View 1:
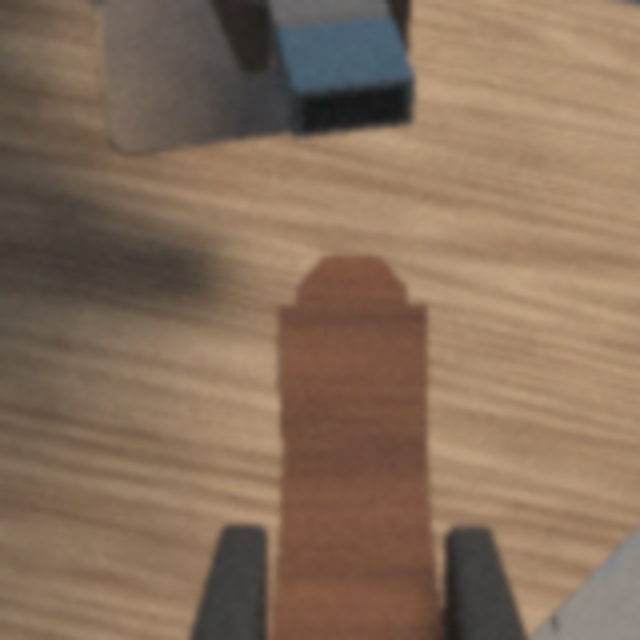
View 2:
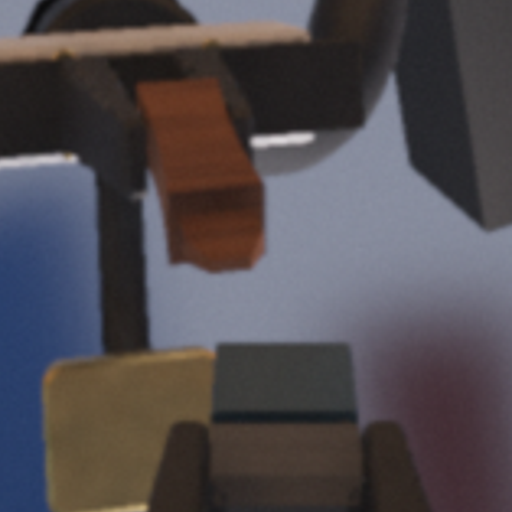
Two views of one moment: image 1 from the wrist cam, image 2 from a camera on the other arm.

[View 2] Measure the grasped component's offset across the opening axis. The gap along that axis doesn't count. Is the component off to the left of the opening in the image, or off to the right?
It's off to the left.
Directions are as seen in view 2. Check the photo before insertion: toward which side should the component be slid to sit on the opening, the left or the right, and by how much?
The right, 6 mm
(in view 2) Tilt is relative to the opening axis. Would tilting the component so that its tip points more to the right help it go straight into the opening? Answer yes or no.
no
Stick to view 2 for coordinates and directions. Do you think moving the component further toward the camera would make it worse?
No
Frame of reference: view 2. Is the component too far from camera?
Yes
